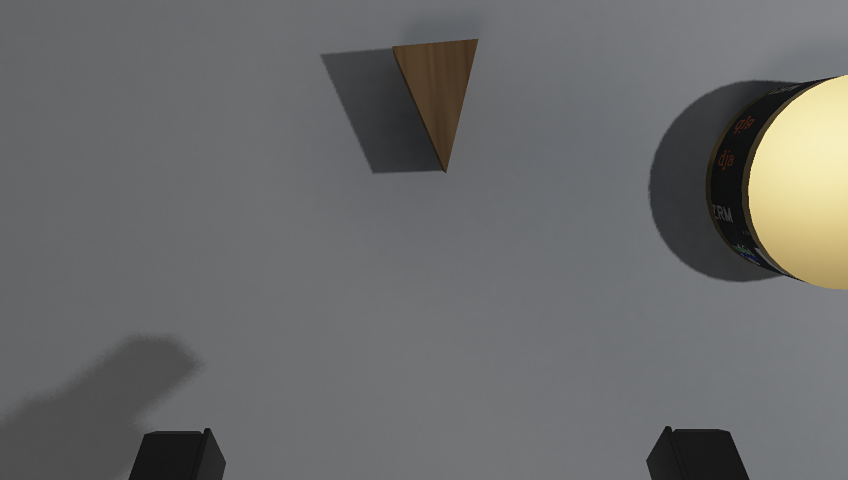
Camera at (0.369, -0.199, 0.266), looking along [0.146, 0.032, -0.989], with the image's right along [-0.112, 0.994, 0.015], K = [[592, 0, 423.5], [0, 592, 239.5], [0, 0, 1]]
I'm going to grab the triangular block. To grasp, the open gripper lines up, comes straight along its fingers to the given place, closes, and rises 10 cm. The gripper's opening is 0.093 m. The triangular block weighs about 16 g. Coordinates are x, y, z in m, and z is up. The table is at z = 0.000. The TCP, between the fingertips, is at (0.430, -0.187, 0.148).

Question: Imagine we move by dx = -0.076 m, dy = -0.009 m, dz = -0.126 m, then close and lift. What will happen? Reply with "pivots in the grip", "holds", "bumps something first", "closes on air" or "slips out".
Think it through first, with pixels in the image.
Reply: Open fingertips: (310, 113) and (540, 114)
Their height above the table: 0.022 m
Way in: clear.
The fingers overlap it by 0.017 m from their tips.
Width at the pads: 0.019 m
Once gripped, the pads press on it about 20° from head-on.
Weight: about 16 g
Center of mass: (437, 91)
The pads can hold that.
Answer: holds

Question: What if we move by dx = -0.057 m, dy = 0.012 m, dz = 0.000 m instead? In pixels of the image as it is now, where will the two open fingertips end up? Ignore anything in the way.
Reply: (296, 181) and (760, 182)

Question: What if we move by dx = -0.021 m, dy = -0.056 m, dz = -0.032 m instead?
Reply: (45, 285) and (407, 285)
